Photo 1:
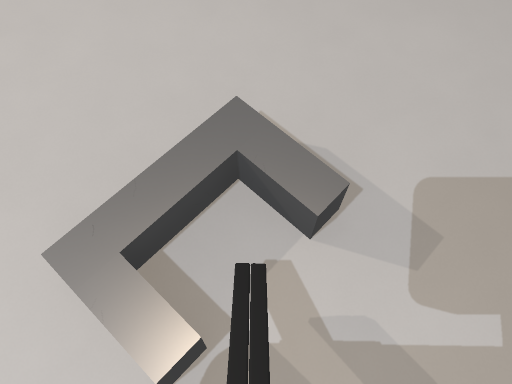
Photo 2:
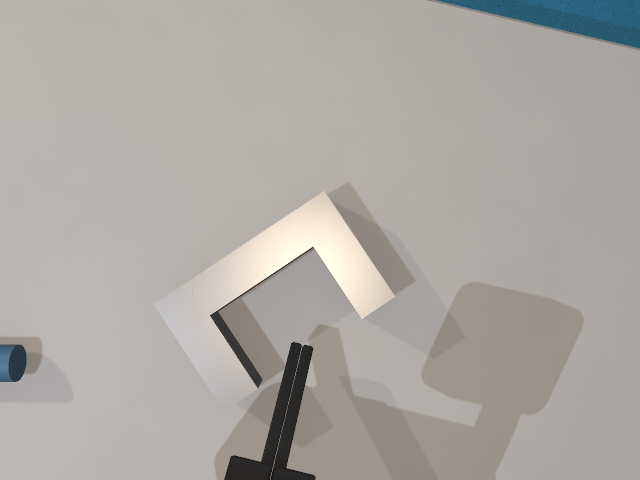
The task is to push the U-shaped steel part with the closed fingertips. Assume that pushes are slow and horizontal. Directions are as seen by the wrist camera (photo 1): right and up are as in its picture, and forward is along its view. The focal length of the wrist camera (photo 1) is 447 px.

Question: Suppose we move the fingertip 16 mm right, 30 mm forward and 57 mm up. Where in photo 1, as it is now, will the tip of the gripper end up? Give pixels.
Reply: [292, 109]

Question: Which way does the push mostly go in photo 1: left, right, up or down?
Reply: up

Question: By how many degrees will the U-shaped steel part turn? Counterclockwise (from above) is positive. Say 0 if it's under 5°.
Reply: 28

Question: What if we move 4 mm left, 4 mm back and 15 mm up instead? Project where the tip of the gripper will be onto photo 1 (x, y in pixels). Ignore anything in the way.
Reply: [235, 225]

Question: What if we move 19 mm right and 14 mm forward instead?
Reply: [305, 265]

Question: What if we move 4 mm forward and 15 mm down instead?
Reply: [250, 317]

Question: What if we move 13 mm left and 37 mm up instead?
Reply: [208, 156]

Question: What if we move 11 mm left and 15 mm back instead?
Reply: [212, 282]
